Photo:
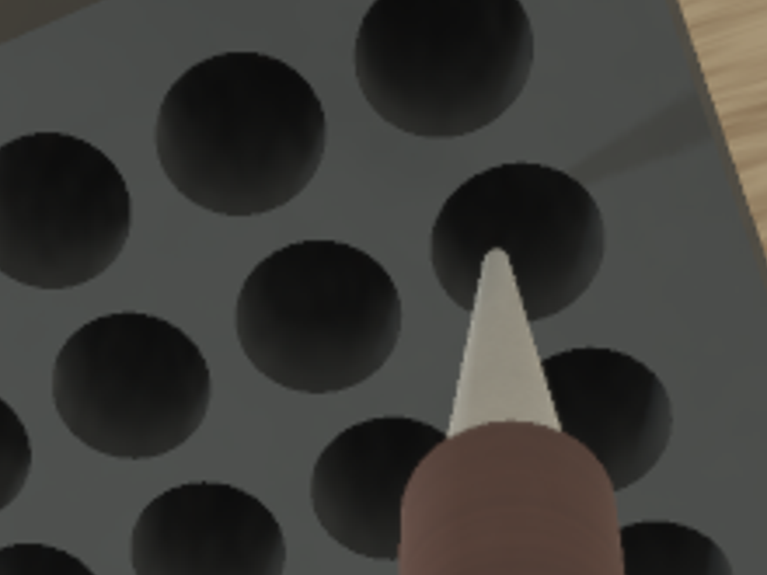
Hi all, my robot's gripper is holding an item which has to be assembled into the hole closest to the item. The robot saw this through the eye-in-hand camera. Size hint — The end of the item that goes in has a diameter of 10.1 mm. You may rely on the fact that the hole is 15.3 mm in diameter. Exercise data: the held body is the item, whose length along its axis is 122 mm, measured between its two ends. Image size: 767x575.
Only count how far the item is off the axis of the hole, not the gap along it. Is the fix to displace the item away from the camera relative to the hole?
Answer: Yes
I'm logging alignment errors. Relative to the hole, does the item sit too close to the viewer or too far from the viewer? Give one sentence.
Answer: It sits too close to the viewer.
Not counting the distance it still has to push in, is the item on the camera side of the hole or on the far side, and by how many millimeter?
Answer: On the camera side, 2.8 mm.
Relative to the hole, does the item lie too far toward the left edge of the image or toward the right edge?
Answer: It lies too far toward the left edge.
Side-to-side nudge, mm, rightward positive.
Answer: 1.9 mm
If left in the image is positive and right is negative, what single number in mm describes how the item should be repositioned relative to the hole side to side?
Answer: -1.9 mm
